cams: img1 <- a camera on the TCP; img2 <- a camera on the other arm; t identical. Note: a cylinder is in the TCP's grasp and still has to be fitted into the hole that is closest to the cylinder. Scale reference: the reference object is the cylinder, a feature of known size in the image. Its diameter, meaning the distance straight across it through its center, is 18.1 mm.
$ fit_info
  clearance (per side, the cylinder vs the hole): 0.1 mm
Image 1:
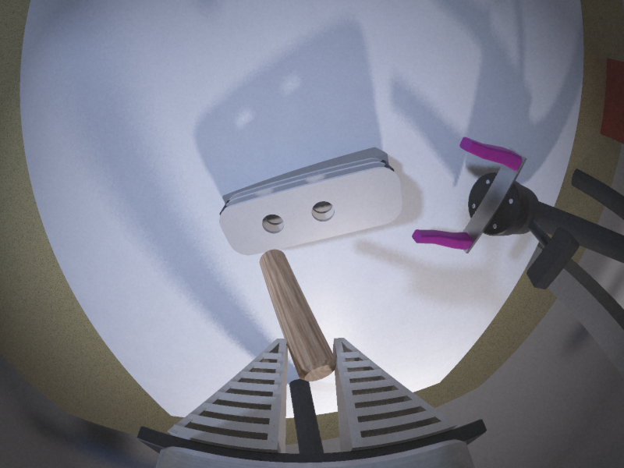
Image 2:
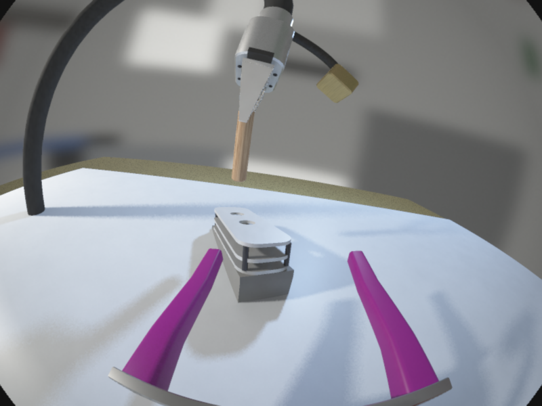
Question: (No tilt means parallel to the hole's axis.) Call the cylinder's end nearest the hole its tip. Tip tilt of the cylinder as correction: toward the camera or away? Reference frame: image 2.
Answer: As correction, the tip should be tilted 19.0° toward the camera.

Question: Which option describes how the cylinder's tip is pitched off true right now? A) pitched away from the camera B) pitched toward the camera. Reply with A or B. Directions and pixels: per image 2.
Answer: A

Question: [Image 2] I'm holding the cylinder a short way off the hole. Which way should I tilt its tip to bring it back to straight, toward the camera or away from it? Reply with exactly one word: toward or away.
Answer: toward

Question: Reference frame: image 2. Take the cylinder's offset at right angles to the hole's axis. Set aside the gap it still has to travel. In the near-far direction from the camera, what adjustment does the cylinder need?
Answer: Move it farther from the camera.

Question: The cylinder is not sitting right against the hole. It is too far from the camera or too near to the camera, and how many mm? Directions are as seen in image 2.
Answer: Too near to the camera, by 4 mm.

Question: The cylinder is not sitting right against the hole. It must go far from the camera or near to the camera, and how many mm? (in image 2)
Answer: Far from the camera, by 4 mm.
